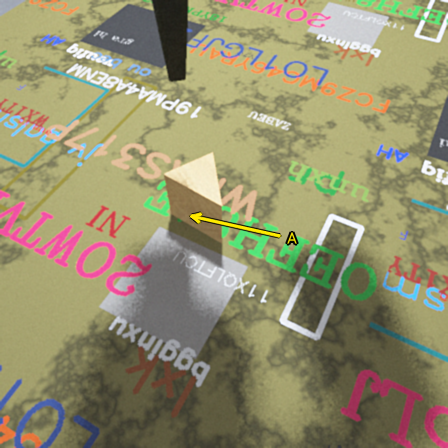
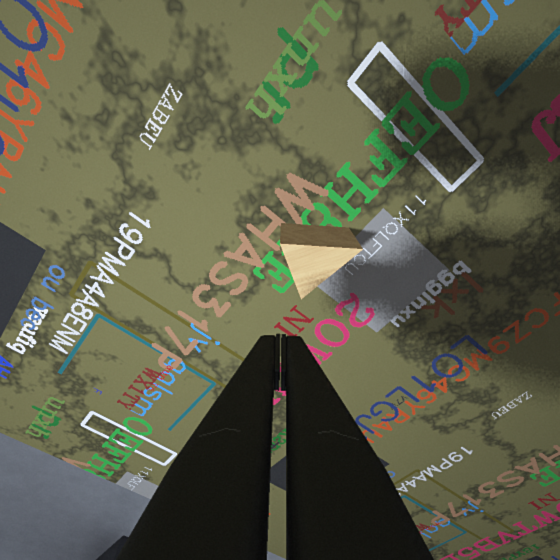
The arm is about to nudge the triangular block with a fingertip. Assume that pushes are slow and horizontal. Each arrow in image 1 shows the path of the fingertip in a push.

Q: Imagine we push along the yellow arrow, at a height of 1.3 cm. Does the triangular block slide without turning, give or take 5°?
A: No.
